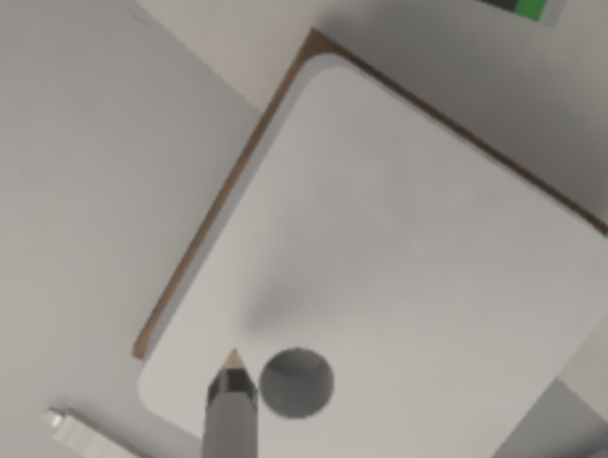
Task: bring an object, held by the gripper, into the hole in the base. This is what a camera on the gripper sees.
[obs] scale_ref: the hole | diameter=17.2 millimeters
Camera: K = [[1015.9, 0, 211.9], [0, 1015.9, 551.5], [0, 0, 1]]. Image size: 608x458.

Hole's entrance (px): (297, 384)
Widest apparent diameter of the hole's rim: 76 px
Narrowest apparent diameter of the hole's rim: 70 px
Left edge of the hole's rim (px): (259, 386)
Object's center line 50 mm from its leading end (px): (230, 446)
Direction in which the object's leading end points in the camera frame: [0.03, -0.51, 0.86]
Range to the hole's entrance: 23.6 cm
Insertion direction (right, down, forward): [0.03, -0.51, 0.86]
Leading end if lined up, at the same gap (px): (298, 394)
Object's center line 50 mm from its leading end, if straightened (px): (230, 446)
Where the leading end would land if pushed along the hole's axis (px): (234, 342)
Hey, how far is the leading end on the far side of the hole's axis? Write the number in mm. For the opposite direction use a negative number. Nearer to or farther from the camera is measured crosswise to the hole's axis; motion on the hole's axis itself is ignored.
-10.8
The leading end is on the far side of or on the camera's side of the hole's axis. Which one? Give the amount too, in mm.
Camera's side, 10.8 mm
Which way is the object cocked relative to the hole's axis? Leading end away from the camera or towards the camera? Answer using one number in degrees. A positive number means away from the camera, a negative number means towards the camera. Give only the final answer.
0
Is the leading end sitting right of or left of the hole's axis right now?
Left
